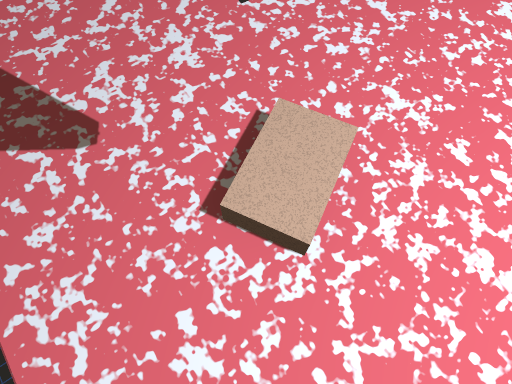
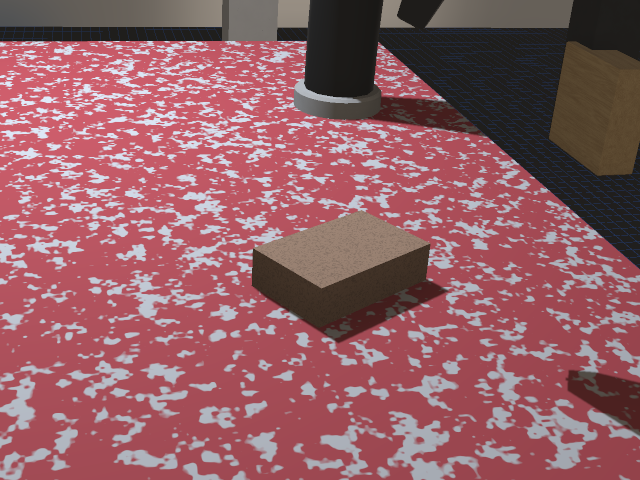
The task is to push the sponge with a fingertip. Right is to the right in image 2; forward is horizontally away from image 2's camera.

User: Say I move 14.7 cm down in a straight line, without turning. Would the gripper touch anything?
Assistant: Yes.
